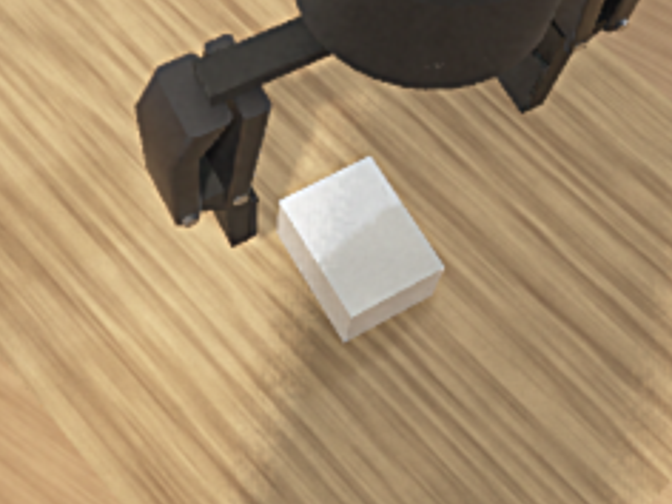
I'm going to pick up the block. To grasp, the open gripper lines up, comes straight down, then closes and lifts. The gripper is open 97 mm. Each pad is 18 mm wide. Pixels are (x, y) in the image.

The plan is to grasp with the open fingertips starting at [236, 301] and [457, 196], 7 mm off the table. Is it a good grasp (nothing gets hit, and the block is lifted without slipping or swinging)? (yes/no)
yes
